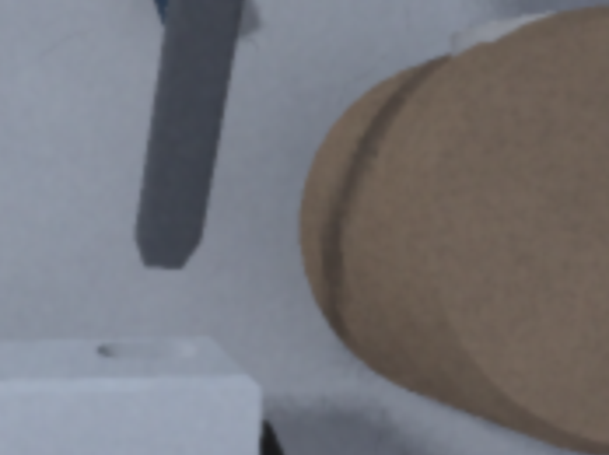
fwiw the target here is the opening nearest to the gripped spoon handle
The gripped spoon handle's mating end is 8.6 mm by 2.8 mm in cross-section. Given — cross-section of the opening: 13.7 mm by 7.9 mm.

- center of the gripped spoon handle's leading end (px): (163, 265)
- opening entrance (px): (147, 350)
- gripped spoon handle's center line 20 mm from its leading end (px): (186, 121)
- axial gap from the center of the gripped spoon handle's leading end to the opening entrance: 12.0 mm
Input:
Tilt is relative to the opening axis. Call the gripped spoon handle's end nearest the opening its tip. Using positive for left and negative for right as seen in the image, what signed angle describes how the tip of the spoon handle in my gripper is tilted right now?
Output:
7.2°
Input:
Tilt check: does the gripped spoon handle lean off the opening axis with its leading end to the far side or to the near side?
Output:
far side
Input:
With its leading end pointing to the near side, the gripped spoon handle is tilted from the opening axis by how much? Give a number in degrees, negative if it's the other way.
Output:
-19.5
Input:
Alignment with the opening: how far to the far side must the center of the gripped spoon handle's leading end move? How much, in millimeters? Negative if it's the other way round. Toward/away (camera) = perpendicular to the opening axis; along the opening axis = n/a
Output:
+3.2
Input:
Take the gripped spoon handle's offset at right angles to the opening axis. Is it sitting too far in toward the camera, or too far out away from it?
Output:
Too far in toward the camera
